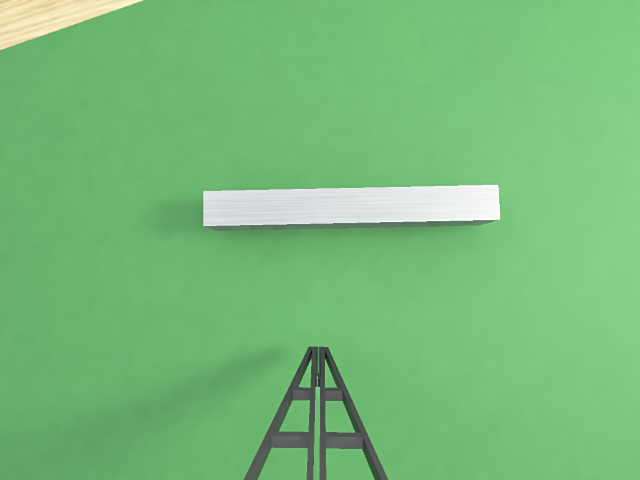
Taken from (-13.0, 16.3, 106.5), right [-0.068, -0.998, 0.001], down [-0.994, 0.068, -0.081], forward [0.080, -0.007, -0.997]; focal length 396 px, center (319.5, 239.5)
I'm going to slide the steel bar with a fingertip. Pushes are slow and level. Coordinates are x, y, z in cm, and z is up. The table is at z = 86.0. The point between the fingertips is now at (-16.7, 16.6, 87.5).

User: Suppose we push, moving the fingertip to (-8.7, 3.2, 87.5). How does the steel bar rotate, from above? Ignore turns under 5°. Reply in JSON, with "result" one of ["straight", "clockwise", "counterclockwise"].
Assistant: {"result": "straight"}

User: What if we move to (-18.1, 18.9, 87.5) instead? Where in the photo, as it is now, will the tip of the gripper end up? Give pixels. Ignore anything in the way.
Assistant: (271, 385)
